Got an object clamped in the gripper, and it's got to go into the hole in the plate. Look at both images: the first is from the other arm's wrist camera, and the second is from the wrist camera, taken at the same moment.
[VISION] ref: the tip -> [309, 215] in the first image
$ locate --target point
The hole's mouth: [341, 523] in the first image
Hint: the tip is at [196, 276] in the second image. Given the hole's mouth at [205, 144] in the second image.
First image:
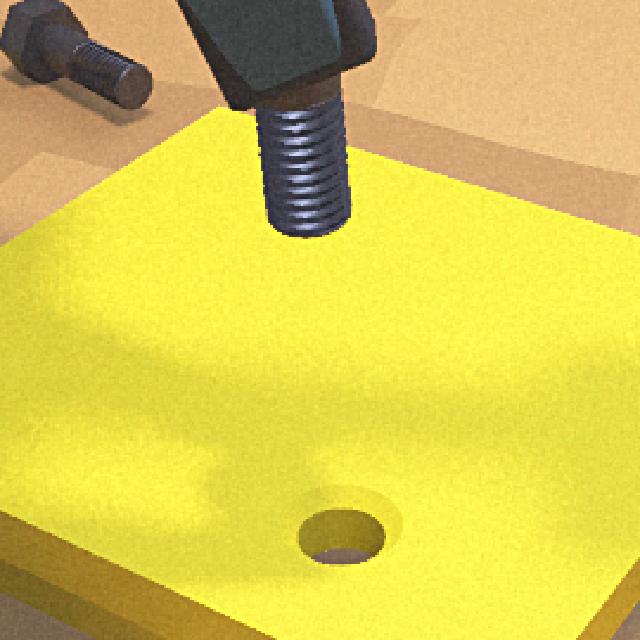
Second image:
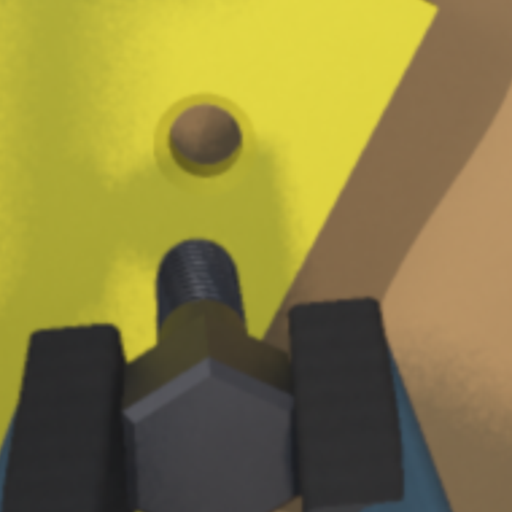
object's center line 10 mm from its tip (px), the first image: [300, 119]
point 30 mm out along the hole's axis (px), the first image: [338, 282]
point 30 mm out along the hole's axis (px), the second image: [194, 224]
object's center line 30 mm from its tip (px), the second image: [214, 460]
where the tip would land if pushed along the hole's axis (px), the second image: [208, 164]
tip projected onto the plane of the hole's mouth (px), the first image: [317, 525]
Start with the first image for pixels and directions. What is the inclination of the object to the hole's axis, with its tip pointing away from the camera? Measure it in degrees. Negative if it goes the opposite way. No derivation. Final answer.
4.2
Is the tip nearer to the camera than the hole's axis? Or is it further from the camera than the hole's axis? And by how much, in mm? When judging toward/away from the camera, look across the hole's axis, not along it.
nearer, 0.2 mm
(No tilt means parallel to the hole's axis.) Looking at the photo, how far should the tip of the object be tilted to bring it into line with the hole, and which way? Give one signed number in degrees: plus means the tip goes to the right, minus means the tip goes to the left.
-3.8°
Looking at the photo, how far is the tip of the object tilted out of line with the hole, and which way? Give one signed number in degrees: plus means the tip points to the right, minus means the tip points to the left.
3.8°
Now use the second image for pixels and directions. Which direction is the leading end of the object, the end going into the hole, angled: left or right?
left
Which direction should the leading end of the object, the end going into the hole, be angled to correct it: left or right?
right
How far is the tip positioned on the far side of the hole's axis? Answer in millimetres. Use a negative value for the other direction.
2.5
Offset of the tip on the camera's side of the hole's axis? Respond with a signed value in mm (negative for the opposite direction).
-2.5
